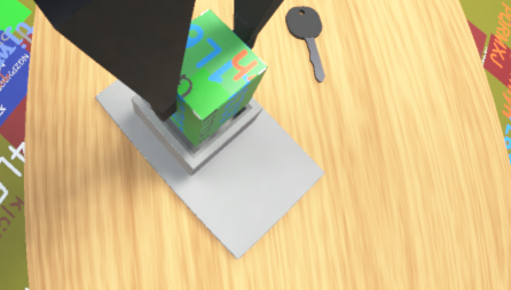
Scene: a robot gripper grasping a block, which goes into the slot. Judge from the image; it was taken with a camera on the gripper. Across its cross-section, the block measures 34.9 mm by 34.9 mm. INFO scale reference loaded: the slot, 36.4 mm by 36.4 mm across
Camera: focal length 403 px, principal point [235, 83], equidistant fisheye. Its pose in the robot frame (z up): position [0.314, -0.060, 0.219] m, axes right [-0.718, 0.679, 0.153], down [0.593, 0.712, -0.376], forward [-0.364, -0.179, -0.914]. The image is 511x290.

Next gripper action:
It's lined up and straight, so slide it straight in.
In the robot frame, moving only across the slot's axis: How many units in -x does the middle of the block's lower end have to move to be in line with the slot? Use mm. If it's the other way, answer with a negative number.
0.1
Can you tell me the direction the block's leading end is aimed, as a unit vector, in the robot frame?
[0.00, 0.01, -1.00]
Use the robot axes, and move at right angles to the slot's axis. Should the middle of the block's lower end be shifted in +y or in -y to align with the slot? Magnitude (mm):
0.5 mm -y
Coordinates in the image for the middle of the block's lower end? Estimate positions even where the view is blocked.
[199, 98]
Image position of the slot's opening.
[197, 103]
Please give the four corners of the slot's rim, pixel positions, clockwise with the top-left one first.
[146, 99], [200, 57], [247, 107], [194, 153]
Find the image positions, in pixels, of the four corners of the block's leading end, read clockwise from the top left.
[149, 94], [202, 53], [248, 101], [196, 146]
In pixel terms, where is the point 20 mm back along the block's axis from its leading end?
[202, 82]
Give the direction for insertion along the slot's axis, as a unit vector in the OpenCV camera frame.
[-0.15, 0.38, 0.91]
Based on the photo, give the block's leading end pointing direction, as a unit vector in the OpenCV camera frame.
[-0.15, 0.38, 0.91]
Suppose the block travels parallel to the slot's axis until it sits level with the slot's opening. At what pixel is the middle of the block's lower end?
[197, 104]
